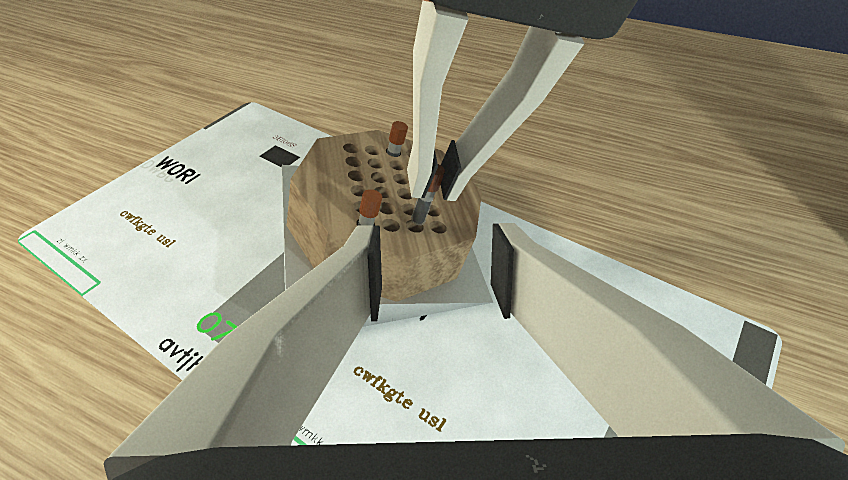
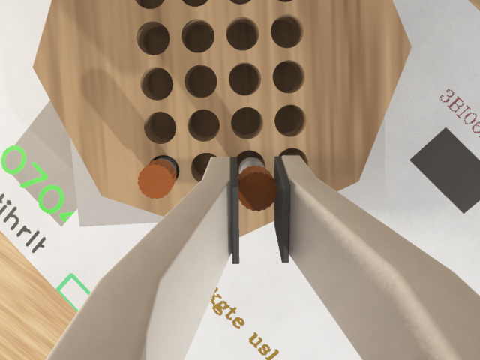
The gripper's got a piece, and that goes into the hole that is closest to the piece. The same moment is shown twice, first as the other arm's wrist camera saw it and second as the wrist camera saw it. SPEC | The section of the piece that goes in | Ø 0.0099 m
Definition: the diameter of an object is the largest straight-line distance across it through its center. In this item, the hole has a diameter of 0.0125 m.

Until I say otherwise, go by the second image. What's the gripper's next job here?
It's lined up and straight, so guide it straight in.
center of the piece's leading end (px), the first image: (417,220)
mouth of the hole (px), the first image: (414,226)
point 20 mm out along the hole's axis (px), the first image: (422,204)
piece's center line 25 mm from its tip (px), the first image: (427,192)
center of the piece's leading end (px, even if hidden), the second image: (251,169)
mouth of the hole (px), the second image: (249,166)
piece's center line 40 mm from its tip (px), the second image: (256,189)
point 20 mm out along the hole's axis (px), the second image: (251,174)
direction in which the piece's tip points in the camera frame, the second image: [-0.02, -0.17, 0.98]
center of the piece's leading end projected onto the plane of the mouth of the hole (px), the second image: (250,167)
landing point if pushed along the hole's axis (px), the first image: (415,226)
